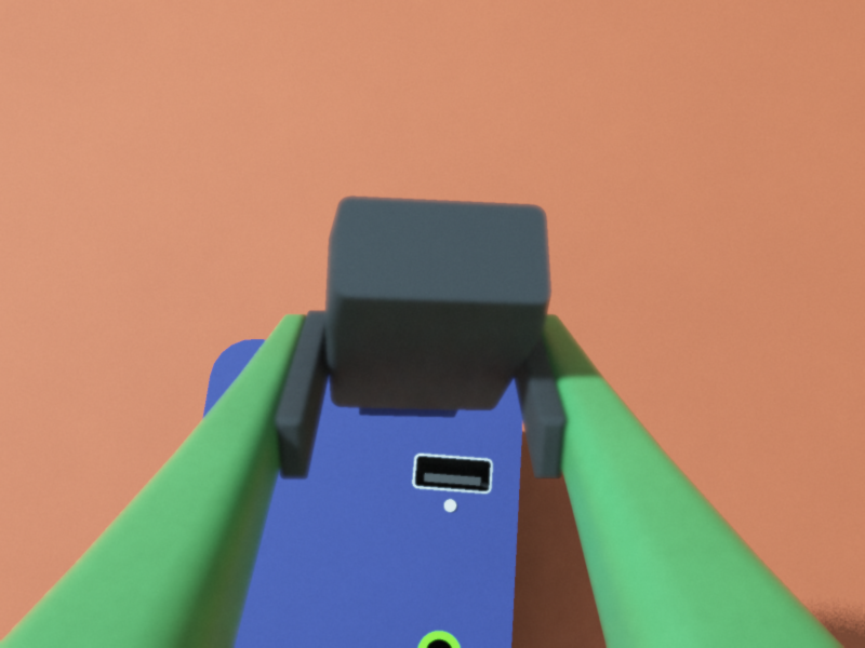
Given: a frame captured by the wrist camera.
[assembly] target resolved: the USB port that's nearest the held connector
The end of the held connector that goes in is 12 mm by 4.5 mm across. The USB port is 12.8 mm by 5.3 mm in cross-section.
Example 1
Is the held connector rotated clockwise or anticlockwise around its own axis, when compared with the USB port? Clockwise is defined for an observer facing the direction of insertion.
anticlockwise
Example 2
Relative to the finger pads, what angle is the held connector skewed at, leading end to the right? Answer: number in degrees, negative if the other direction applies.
-5
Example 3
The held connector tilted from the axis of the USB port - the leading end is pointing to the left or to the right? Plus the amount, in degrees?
8 deg left
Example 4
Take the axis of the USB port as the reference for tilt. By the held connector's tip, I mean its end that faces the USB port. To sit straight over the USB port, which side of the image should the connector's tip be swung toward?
Right
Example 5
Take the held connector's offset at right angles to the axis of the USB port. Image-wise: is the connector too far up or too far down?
Too far up
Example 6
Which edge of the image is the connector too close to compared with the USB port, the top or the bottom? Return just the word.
top
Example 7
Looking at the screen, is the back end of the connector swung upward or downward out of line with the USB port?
upward
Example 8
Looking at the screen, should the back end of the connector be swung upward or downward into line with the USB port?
downward
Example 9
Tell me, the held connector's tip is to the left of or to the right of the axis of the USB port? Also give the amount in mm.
5 mm left
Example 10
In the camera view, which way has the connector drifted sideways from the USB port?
To the left
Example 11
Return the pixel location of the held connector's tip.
[407, 399]
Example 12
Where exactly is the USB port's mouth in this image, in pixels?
[452, 473]
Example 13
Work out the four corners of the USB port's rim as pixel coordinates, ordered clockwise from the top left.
[416, 455], [491, 460], [489, 491], [414, 486]
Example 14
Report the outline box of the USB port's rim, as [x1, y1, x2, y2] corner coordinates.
[414, 455, 491, 491]
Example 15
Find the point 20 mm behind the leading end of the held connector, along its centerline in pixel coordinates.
[420, 344]
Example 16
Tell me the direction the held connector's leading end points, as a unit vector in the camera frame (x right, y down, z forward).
[-0.10, 0.37, 0.92]
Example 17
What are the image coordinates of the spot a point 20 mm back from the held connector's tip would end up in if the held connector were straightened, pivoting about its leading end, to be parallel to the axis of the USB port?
[392, 356]
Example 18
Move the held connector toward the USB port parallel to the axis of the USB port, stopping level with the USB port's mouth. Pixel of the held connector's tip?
[425, 450]
